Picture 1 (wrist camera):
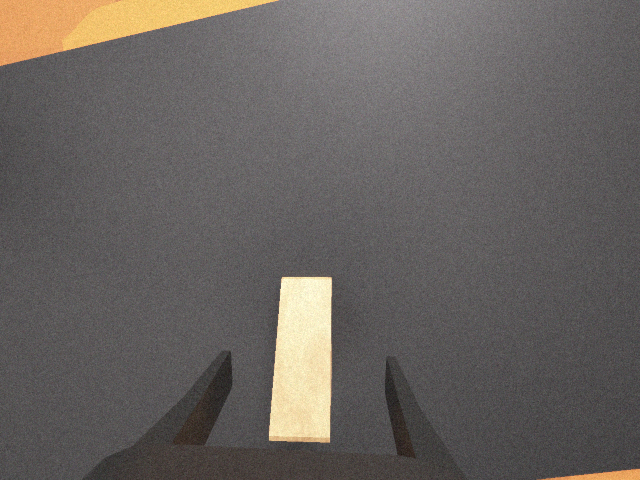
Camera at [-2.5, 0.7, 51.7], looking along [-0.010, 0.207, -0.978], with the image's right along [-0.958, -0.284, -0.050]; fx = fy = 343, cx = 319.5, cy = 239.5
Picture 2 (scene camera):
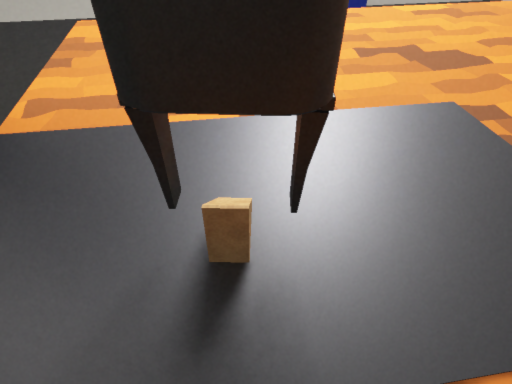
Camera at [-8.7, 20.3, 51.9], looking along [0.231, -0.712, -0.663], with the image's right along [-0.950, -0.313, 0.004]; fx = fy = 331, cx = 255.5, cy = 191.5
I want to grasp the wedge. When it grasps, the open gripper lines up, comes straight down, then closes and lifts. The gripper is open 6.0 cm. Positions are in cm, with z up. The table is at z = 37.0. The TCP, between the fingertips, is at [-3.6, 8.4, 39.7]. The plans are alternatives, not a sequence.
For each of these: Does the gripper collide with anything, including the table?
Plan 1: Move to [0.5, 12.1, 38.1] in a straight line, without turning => Yes.
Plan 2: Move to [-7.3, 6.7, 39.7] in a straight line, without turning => Yes.
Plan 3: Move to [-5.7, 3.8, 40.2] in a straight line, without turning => No.
